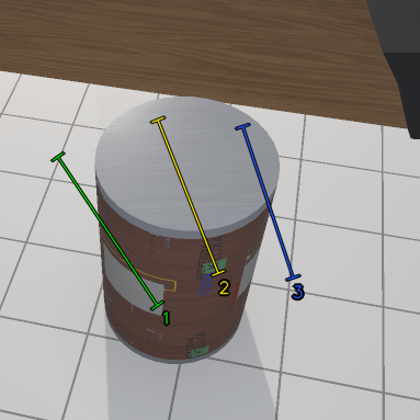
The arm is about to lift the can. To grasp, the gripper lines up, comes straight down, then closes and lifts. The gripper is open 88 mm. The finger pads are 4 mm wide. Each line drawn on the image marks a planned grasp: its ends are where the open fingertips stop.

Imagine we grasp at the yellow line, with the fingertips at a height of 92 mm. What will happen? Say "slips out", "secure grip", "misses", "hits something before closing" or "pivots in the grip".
secure grip
